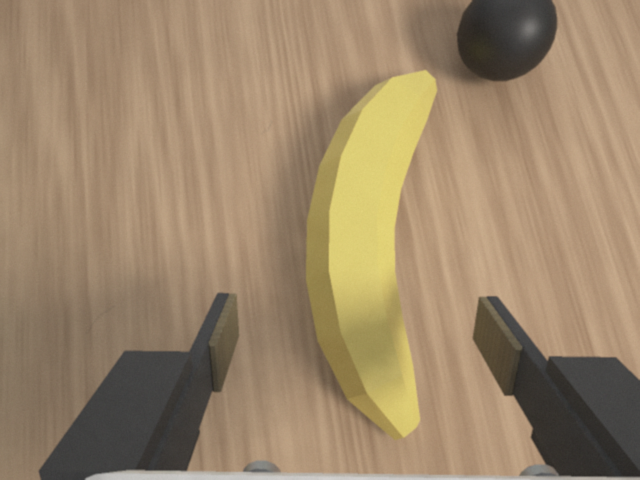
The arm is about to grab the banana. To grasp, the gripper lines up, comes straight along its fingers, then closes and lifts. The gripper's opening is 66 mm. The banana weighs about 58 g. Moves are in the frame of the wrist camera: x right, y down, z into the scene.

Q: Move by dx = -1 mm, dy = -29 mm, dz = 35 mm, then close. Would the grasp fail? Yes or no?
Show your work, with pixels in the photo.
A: Open fingertips: (252, 218) and (438, 220)
Their height above the table: 9 mm
Way in: clear.
The fingers overlap it by 26 mm from their tips.
Width at the pads: 31 mm
Once gripped, the pads press on it about 10° from head-on.
Weight: about 58 g
Center of mass: (367, 227)
The pads can hold that.
Answer: No
